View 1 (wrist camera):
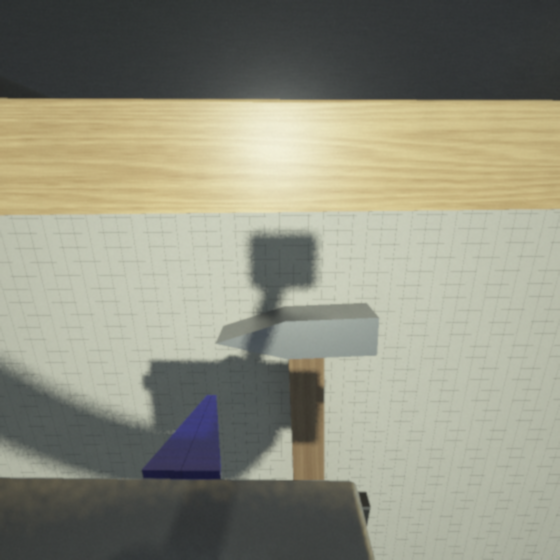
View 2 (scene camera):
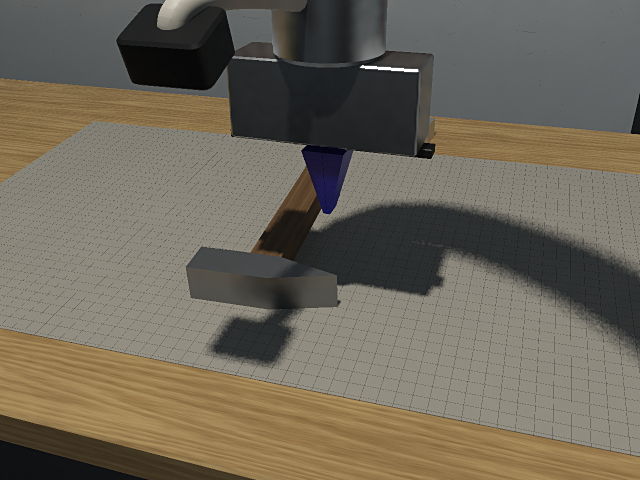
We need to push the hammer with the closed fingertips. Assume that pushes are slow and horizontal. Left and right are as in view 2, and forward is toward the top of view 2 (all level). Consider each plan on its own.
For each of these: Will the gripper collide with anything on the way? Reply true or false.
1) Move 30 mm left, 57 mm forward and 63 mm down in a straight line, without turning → true
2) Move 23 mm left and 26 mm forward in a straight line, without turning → false
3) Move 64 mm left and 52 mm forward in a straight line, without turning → false
